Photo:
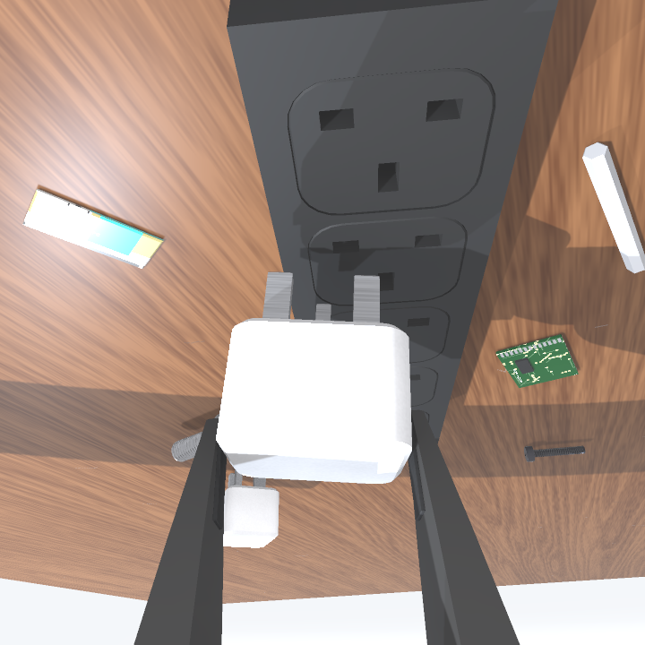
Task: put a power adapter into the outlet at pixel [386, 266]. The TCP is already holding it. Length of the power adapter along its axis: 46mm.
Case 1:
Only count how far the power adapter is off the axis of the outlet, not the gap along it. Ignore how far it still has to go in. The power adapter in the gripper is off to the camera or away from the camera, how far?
To the camera, 1.9 mm.
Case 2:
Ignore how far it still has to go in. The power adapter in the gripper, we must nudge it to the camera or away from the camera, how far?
Away from the camera, 1.9 mm.
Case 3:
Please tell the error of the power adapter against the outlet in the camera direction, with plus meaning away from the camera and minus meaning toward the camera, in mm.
-1.9 mm
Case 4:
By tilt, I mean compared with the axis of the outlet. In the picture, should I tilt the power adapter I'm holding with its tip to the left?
Yes
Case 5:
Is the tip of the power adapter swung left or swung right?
It's swung right.
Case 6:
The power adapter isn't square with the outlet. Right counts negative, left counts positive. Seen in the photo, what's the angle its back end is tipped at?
5°
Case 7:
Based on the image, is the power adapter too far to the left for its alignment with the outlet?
Yes
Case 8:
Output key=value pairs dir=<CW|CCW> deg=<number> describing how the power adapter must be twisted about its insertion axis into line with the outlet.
dir=CCW deg=4
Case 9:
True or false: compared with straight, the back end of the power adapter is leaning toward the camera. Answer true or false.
false
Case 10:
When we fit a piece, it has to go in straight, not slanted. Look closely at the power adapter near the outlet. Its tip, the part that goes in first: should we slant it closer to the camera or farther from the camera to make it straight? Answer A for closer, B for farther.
B
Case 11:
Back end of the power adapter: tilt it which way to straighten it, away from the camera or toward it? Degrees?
Toward the camera, 4°
